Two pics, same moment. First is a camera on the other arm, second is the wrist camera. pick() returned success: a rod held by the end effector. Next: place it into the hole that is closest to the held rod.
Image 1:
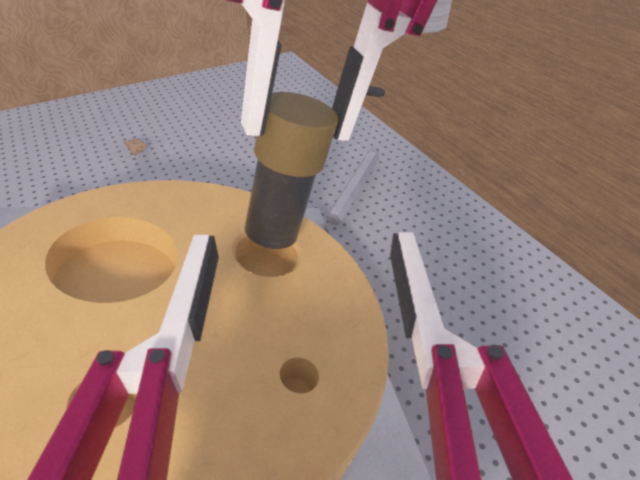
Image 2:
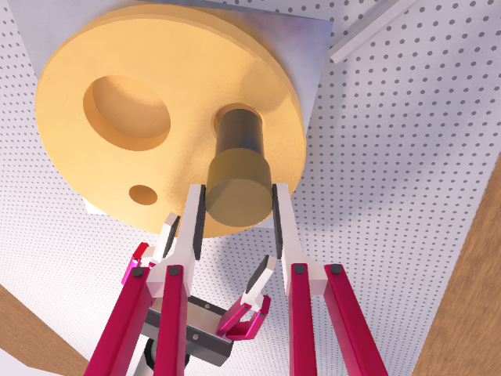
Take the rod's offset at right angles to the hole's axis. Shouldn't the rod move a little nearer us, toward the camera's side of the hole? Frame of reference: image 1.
Yes

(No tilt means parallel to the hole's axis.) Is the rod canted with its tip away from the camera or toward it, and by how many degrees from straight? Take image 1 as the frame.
Tip toward the camera, 2°

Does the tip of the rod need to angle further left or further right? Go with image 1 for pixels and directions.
Further right

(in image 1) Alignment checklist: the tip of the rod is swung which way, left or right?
left

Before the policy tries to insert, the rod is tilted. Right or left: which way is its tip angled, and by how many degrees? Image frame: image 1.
Left, 2 degrees
